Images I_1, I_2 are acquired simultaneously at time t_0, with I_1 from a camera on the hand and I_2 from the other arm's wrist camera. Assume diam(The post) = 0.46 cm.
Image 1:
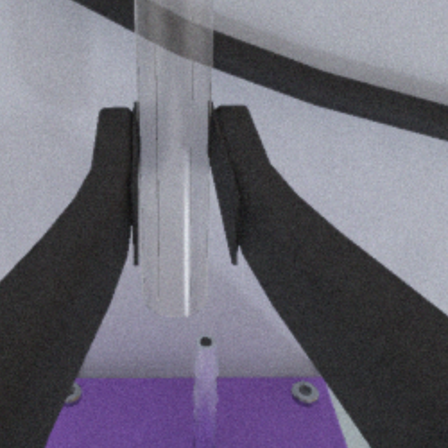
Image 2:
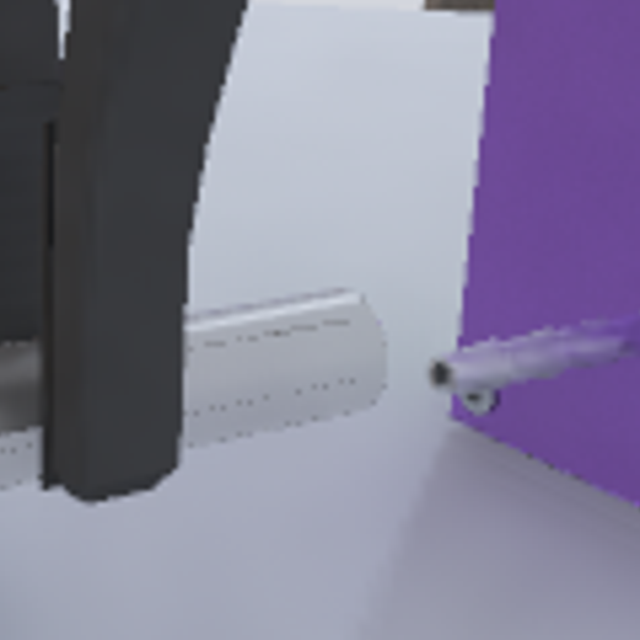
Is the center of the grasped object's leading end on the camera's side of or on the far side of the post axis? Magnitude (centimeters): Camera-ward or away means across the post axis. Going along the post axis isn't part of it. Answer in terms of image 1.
0.73 cm to the camera's side
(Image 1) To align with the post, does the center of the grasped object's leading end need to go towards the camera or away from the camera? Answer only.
away
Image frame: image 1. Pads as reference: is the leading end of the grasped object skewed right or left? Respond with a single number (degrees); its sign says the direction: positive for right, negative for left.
0
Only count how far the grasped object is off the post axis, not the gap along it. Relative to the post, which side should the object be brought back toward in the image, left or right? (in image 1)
Right
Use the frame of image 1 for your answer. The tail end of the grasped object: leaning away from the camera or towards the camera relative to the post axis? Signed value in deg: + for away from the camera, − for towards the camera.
0
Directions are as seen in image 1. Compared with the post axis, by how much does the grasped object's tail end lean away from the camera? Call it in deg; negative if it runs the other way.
0
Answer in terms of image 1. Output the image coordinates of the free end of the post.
x=206, y=341
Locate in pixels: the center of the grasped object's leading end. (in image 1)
x=174, y=295
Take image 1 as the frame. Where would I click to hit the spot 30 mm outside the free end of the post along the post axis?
x=208, y=194
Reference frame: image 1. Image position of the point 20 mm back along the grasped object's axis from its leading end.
x=174, y=185
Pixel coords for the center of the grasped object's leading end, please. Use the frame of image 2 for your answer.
x=349, y=350
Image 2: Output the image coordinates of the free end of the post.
x=441, y=375
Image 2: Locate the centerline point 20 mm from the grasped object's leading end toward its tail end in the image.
x=142, y=389
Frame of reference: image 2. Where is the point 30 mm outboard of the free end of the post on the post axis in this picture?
x=162, y=434
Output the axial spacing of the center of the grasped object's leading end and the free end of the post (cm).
1.59
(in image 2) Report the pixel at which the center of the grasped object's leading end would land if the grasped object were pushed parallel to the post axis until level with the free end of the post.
x=494, y=322
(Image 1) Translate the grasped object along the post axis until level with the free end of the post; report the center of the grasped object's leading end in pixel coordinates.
x=175, y=372
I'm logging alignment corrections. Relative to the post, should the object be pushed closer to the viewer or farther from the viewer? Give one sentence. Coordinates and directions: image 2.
It should be pushed farther from the viewer.
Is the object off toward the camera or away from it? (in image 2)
toward
